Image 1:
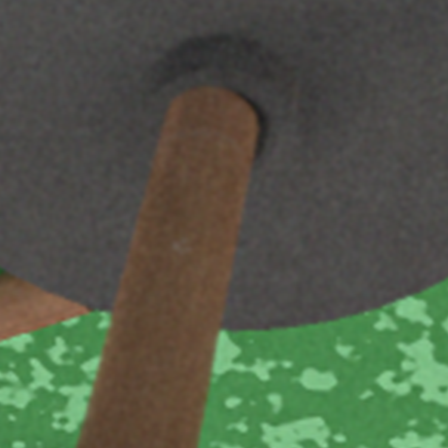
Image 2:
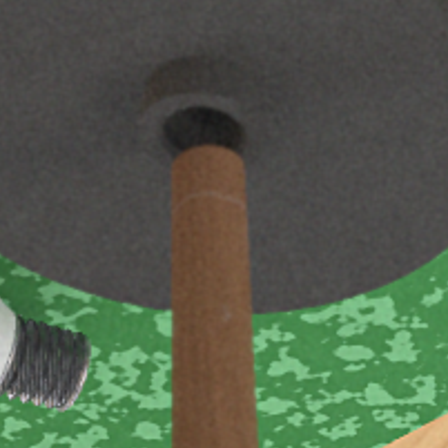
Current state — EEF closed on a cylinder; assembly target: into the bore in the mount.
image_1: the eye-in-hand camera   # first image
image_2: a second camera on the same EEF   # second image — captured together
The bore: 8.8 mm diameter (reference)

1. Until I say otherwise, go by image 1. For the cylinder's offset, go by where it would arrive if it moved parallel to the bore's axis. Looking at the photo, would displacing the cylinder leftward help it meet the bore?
No

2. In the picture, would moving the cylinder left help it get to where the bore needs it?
No

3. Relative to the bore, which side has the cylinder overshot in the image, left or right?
Left

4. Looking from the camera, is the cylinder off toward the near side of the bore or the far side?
Near side

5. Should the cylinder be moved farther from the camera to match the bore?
Yes

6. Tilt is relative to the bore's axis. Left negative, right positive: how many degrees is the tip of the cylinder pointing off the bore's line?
6°

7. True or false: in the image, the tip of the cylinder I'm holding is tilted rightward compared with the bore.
True

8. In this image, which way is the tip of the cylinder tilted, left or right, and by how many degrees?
Right, 6 degrees
